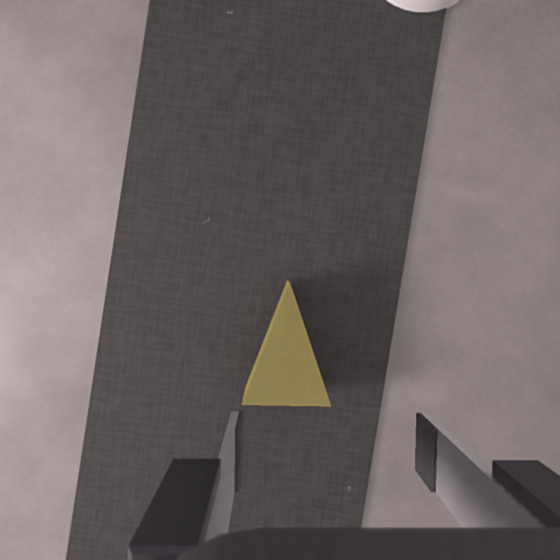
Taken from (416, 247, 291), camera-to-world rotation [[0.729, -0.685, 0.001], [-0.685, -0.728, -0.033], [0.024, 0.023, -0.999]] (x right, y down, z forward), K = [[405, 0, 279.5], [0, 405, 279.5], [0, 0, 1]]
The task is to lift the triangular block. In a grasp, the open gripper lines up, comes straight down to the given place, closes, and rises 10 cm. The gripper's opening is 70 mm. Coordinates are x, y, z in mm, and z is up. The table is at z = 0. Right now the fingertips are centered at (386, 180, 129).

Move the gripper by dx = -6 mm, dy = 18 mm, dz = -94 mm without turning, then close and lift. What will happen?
It's held firmly, and lifts cleanly.

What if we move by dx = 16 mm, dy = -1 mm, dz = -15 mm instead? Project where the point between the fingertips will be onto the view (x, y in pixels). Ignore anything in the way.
(350, 403)

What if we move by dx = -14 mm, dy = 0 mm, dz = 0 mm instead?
(304, 463)

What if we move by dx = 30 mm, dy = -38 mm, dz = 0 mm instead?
(445, 455)

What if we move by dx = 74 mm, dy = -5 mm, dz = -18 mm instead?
(449, 318)
